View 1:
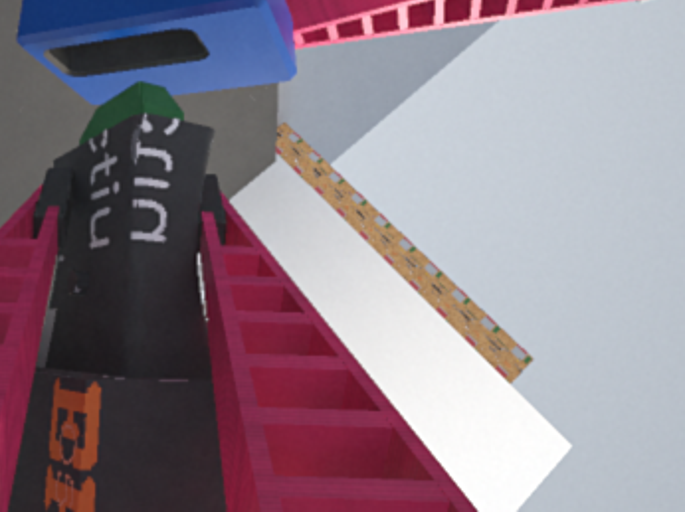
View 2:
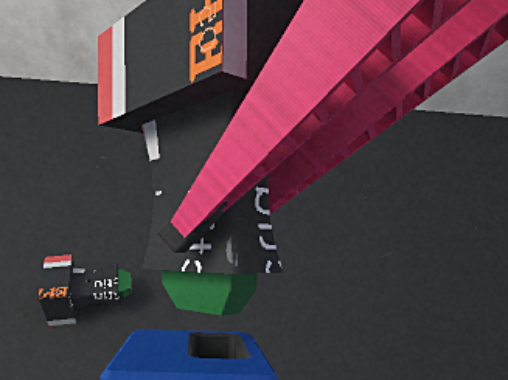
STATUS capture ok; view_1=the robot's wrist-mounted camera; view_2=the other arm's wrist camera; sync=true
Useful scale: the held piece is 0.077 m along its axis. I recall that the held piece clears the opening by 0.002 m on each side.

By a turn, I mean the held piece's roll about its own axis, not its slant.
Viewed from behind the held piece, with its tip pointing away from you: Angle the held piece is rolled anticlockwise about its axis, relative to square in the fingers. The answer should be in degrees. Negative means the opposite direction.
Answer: -28
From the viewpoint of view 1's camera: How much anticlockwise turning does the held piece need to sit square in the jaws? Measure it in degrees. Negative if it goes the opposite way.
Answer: 28
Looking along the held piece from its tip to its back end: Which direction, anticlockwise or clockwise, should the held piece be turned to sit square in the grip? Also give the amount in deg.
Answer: clockwise, 28°
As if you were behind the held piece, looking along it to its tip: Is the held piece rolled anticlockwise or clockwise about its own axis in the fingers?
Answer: clockwise
